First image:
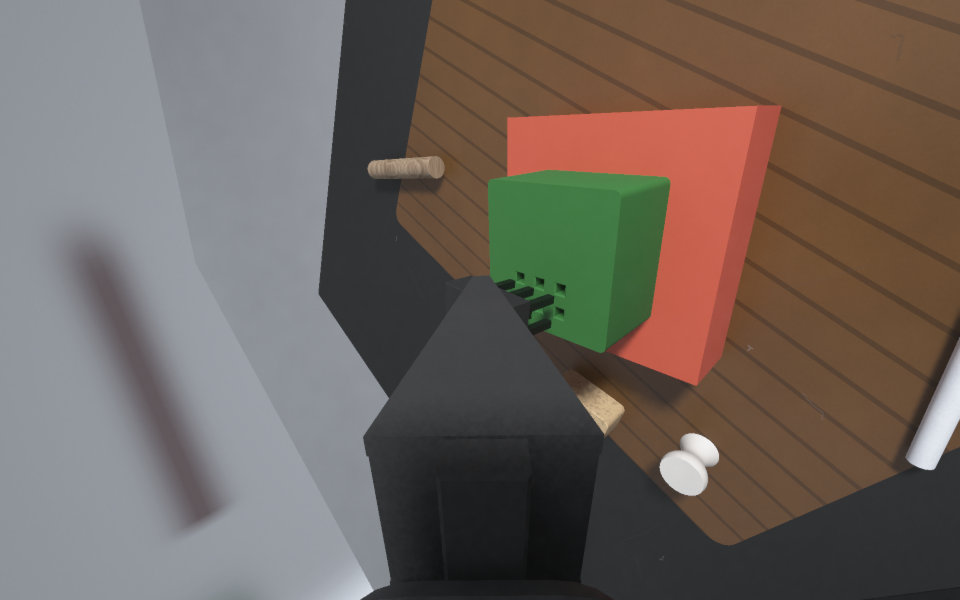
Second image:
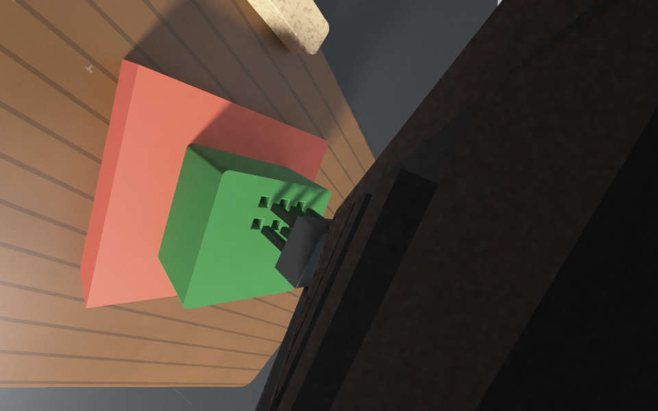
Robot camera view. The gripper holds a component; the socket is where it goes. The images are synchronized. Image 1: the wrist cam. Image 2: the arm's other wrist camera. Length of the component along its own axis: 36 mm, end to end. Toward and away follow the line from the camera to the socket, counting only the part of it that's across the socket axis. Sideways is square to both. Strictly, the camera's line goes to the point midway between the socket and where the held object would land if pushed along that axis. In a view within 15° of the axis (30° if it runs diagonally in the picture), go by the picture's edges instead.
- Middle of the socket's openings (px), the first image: (538, 295)
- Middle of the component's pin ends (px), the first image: (529, 302)
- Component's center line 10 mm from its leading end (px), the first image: (514, 307)
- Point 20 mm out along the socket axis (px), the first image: (511, 308)
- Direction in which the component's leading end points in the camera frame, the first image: [0.76, -0.24, 0.61]
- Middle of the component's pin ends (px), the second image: (287, 219)
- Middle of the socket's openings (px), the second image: (280, 214)
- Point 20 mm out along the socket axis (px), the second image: (303, 232)
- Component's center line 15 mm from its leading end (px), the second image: (306, 234)
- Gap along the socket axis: 8 mm
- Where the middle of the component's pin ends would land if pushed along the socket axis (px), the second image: (279, 213)
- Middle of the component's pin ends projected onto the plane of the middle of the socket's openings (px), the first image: (540, 297)
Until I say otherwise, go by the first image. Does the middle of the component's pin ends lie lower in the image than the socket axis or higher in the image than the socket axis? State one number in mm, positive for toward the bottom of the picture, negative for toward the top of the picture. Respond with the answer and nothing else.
1
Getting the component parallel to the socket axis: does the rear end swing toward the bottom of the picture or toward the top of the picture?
Down
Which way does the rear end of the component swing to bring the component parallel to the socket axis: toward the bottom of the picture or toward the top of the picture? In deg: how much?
4.8° down
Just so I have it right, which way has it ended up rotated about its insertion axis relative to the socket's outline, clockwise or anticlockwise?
Clockwise
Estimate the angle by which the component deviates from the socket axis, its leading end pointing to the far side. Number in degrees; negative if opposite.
-0.9
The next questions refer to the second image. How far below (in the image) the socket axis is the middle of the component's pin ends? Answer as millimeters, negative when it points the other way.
0
